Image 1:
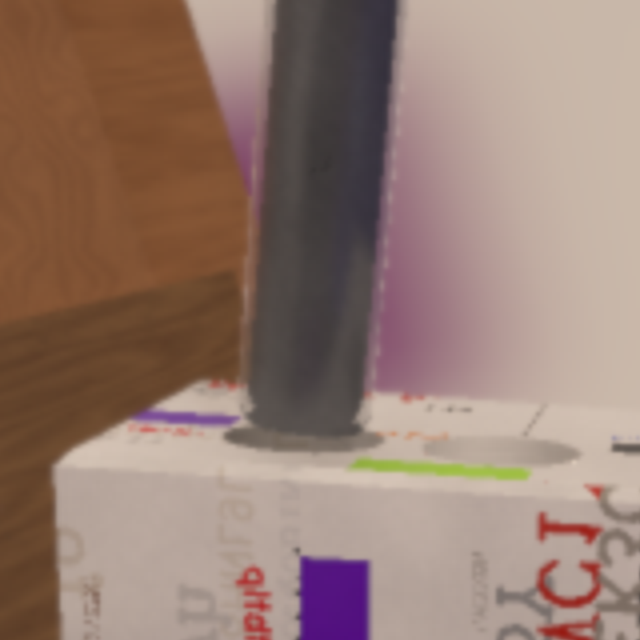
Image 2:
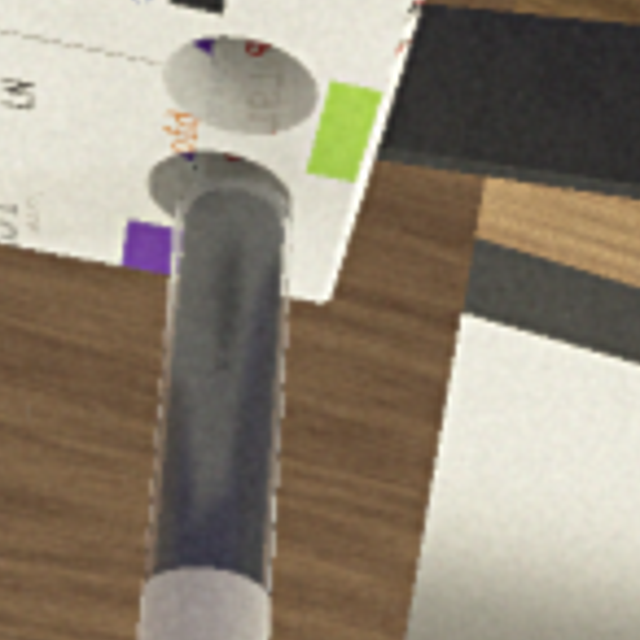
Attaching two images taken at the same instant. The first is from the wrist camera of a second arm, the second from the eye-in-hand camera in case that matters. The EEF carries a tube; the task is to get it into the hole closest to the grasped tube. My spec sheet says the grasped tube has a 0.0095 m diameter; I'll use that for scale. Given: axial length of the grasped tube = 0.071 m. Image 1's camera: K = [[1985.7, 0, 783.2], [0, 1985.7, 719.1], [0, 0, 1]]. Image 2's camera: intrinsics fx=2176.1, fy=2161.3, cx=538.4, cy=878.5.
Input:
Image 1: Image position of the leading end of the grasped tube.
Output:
[303, 422]

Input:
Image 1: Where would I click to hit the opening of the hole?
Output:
[304, 437]

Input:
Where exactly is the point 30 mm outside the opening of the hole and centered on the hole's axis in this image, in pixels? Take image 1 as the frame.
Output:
[300, 3]

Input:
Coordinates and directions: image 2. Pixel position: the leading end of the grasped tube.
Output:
[235, 210]

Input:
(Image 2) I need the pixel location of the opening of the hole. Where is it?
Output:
[219, 194]

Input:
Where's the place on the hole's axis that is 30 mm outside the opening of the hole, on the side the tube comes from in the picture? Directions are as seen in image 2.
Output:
[180, 529]

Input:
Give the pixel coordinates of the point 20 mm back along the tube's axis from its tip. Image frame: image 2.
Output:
[219, 420]

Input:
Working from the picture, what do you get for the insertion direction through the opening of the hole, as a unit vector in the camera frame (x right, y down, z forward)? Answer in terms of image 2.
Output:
[0.06, -0.96, 0.28]

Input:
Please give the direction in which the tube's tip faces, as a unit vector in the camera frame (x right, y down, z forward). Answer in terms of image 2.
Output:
[0.01, -0.93, 0.36]

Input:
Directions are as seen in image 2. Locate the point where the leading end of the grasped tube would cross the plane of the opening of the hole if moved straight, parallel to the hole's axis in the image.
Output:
[237, 195]

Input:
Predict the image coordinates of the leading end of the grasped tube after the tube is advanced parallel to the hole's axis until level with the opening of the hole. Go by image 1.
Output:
[303, 441]

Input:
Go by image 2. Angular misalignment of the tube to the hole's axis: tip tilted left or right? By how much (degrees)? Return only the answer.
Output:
2° left

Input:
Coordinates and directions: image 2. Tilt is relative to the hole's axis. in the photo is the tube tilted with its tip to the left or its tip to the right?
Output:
left

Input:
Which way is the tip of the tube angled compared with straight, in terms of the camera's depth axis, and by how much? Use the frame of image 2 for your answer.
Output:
Away from the camera, 5°

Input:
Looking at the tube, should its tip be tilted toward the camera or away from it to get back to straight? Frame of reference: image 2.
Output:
toward
